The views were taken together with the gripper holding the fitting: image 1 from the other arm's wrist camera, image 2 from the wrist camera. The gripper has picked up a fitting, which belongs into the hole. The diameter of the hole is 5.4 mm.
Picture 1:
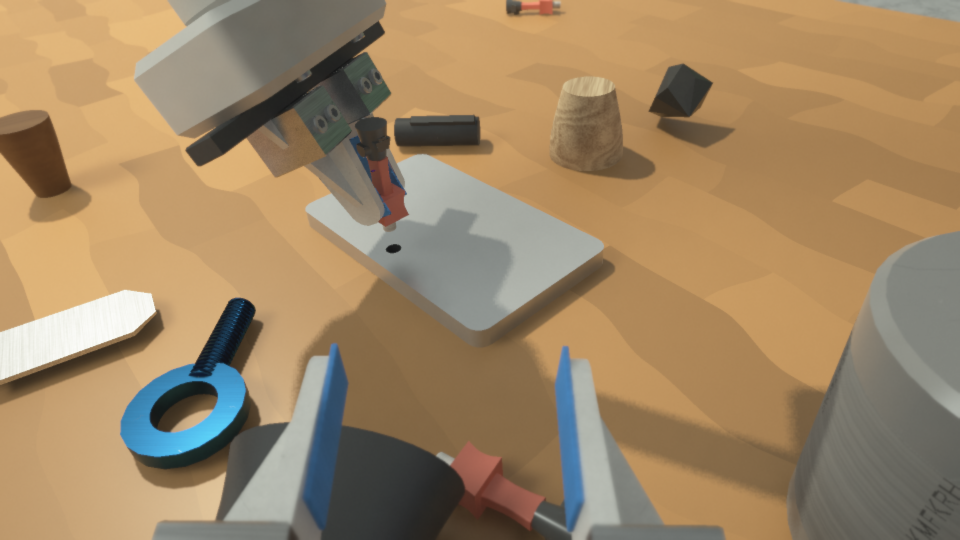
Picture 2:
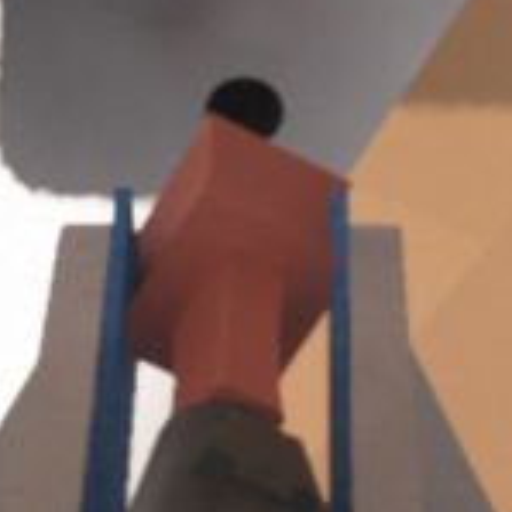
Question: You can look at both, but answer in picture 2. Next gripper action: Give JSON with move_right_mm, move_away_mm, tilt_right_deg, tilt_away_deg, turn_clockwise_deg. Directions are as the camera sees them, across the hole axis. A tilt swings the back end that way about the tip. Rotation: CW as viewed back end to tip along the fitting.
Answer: {"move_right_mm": 0.0, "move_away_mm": 0.0, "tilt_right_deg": 0, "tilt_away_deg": 0, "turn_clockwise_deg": 0}
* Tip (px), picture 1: (389, 228)
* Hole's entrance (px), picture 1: (393, 248)
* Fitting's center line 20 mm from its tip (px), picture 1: (381, 180)
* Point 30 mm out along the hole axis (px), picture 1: (380, 178)
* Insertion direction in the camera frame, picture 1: [0.06, 0.79, 0.61]
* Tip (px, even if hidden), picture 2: (239, 174)
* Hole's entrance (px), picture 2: (244, 112)
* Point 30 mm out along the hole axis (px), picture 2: (225, 353)
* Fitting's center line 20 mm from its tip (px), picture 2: (226, 345)
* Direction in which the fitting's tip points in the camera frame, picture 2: [0.00, -0.39, 0.92]
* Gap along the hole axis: 9 mm
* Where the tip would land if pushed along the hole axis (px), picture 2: (244, 112)
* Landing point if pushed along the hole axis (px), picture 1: (393, 248)
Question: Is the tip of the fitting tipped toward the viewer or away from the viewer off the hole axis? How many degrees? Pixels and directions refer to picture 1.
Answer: 0 deg
